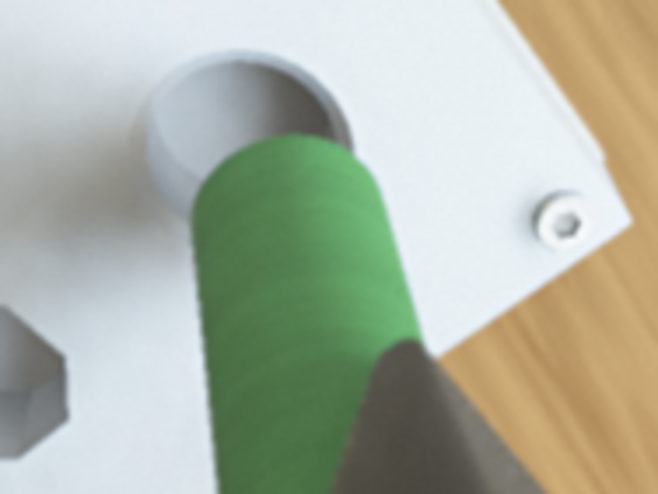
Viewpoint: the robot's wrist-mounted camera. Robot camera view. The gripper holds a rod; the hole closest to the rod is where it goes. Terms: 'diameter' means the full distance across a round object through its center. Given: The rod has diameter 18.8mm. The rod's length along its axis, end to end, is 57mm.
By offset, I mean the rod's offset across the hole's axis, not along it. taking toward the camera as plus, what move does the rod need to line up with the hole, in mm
+1 mm

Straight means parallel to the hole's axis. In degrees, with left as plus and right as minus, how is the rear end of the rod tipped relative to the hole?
-4.2°

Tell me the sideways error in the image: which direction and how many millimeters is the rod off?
Right, 4 mm

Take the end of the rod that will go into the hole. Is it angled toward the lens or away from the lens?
Toward the lens

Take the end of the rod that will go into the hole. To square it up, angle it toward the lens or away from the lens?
Away from the lens

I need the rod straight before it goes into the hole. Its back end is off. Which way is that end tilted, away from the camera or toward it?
Away from the camera.
